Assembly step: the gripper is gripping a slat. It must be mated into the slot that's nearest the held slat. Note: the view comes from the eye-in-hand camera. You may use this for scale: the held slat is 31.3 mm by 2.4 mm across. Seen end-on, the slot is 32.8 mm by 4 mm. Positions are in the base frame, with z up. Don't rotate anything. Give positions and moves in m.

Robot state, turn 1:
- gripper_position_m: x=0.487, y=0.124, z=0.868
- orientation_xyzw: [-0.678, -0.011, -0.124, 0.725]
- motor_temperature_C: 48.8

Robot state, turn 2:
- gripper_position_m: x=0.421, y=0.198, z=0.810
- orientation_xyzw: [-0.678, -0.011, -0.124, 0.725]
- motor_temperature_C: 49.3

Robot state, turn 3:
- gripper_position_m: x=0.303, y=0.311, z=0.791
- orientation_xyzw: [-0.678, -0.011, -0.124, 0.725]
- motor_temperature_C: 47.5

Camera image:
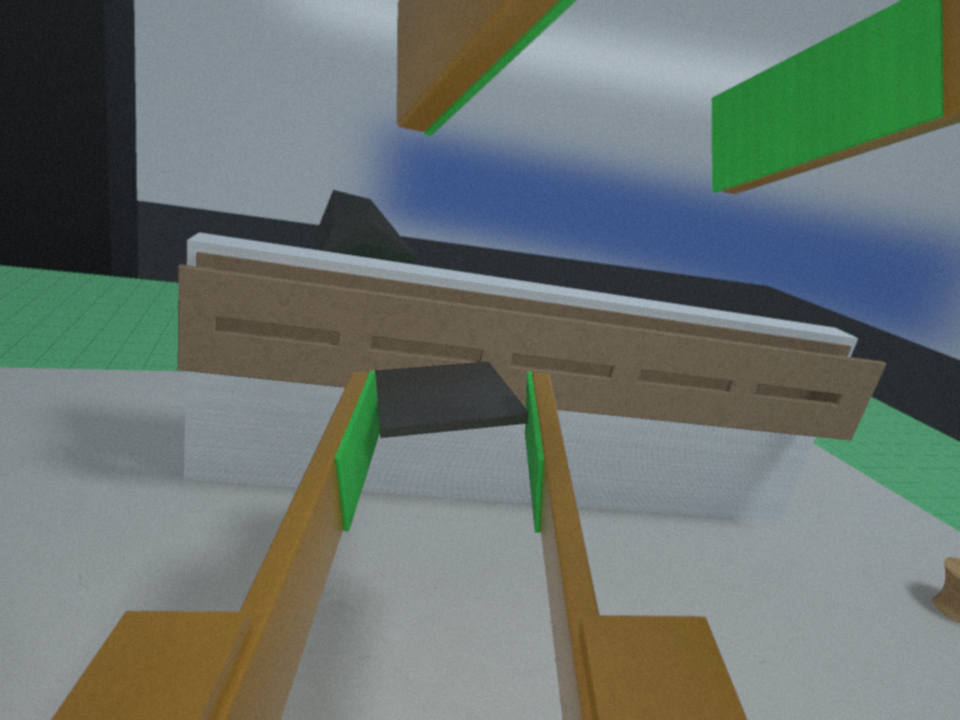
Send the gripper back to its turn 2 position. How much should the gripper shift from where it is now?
x=0.118, y=-0.113, z=0.019
